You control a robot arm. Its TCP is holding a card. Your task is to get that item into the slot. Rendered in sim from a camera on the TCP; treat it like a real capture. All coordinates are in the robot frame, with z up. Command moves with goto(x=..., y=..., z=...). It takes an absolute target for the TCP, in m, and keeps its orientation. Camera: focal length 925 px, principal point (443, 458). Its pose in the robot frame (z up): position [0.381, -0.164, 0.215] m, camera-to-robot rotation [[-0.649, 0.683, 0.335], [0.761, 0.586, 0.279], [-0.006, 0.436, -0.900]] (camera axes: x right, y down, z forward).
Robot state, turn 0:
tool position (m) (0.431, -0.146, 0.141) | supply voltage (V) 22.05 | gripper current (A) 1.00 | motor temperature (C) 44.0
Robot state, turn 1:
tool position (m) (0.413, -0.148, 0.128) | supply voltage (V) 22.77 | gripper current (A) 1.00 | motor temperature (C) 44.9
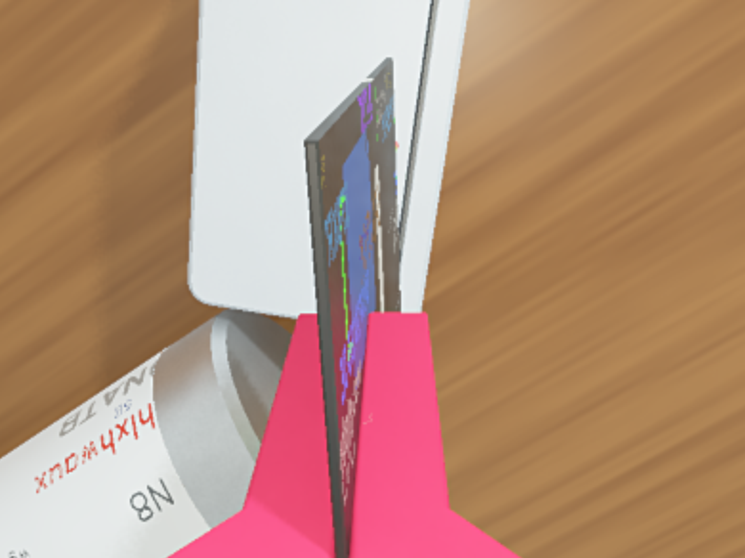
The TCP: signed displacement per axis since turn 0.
(-0.018, -0.002, -0.013)
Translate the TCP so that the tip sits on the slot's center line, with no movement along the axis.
goto(x=0.405, y=-0.153, z=0.128)
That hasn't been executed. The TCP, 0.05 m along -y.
goto(x=0.413, y=-0.198, z=0.128)
